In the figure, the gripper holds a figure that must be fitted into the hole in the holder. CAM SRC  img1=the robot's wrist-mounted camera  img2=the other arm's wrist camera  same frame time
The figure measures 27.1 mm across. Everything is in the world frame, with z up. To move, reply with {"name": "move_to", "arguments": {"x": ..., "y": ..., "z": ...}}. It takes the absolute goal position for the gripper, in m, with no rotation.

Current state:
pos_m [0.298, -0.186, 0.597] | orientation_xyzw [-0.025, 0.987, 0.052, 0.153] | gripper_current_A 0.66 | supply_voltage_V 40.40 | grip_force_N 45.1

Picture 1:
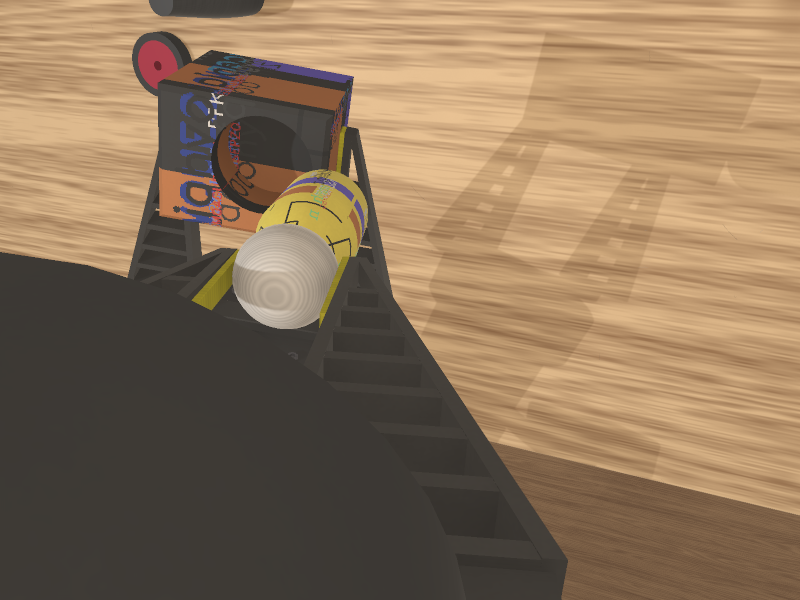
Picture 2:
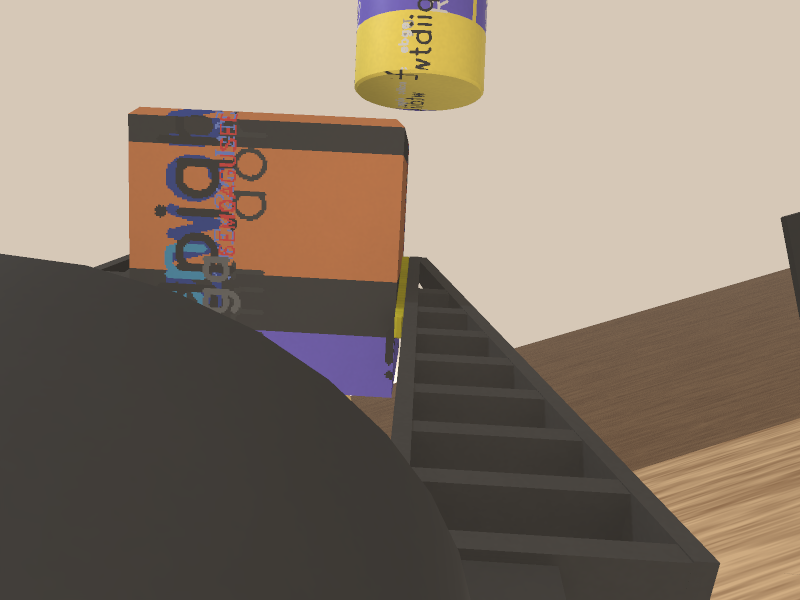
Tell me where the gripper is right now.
[0.298, -0.186, 0.597]
